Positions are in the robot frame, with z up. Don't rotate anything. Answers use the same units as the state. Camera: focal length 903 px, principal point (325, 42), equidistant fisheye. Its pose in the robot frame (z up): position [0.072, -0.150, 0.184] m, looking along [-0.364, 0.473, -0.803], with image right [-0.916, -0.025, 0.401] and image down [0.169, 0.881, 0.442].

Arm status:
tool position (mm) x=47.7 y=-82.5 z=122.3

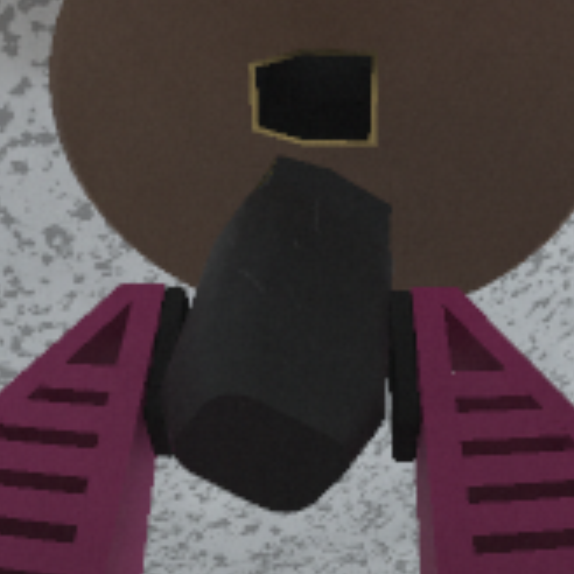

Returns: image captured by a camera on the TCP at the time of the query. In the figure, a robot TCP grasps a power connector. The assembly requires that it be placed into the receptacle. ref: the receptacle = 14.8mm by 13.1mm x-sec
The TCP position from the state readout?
x=47.7 y=-82.5 z=122.3
